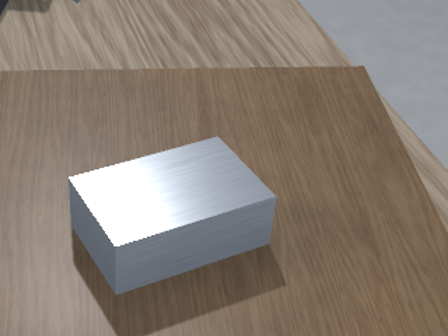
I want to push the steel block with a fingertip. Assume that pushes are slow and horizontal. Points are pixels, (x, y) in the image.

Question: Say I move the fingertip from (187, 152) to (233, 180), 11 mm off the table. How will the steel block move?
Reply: It slides, and turns clockwise by about 30° (seen from above).

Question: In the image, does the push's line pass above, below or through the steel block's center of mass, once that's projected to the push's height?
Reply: Above it

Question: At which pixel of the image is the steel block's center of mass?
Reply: (169, 211)
